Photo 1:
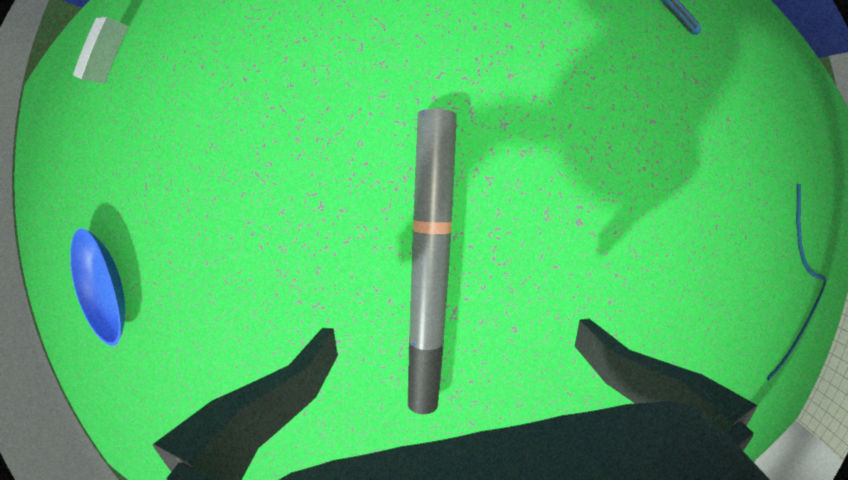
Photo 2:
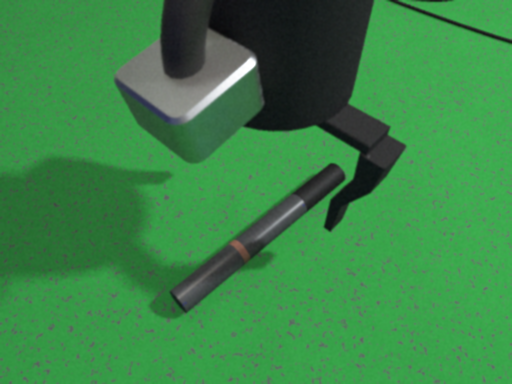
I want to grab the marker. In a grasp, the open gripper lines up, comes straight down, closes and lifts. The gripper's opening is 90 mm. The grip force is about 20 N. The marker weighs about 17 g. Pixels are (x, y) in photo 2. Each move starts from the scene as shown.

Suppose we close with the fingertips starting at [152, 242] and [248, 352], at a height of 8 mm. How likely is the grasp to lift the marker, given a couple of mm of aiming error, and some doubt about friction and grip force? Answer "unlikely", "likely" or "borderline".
borderline

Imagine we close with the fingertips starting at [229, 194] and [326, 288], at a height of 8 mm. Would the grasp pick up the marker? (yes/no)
yes

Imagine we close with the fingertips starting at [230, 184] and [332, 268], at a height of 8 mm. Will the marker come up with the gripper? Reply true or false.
true

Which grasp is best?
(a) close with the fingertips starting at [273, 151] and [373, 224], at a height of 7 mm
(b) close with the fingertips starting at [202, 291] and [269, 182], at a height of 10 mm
(a)

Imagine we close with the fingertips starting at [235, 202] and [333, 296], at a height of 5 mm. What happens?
It's held firmly, and lifts cleanly.

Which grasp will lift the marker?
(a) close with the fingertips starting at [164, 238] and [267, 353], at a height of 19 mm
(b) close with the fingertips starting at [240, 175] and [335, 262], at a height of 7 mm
(b)
